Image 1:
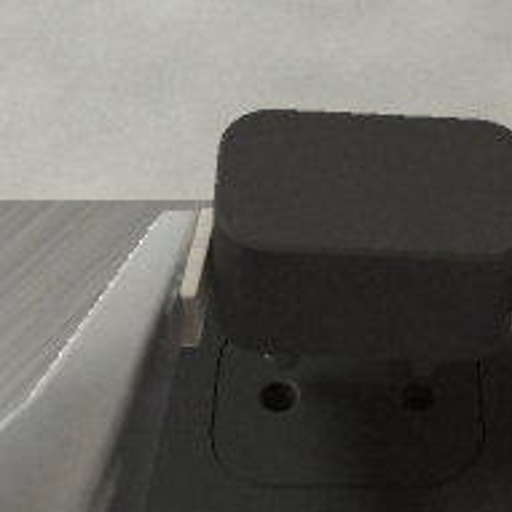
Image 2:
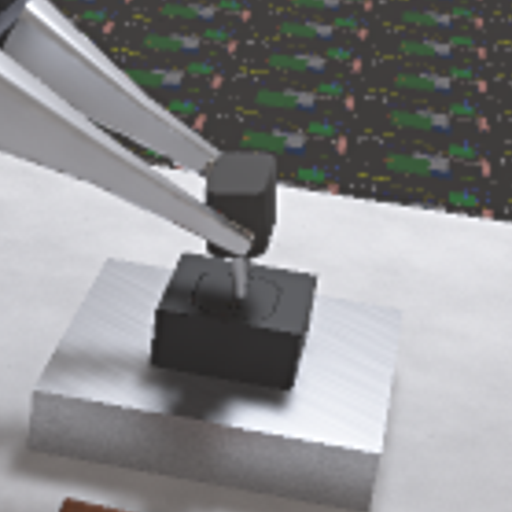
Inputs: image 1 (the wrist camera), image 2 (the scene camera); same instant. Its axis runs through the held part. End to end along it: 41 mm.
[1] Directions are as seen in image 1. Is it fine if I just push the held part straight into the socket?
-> No. Swing the held part's top 4° left and 8° farther from the camera, pivoting on its tip. Shift the held part 1 mm left and 2 mm closer to the camera. Then guide it straight in.
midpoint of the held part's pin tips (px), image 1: (353, 361)
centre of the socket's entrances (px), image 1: (348, 395)
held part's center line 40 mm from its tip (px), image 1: (375, 185)
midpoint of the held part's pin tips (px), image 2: (243, 283)
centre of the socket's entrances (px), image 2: (236, 294)
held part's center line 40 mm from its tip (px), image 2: (240, 176)
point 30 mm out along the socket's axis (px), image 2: (247, 214)
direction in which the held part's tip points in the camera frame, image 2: [0.03, 0.85, 0.53]
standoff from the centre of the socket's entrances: 5 mm
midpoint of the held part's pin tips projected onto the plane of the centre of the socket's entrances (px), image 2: (241, 296)
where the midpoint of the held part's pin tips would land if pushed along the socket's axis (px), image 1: (353, 384)
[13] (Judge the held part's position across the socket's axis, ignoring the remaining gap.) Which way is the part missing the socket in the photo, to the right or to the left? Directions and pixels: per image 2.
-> It's missing it to the right.
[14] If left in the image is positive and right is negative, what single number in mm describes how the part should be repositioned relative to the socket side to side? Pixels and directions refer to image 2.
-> +2 mm
